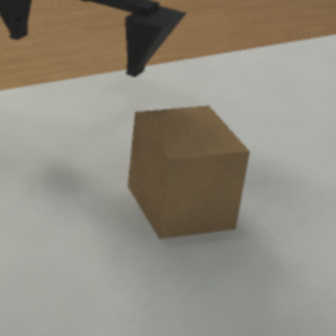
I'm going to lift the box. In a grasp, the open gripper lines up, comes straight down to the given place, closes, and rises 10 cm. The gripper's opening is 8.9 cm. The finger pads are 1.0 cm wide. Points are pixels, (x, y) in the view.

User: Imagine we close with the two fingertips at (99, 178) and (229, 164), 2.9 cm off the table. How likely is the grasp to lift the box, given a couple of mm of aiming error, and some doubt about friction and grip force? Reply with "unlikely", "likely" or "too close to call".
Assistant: likely
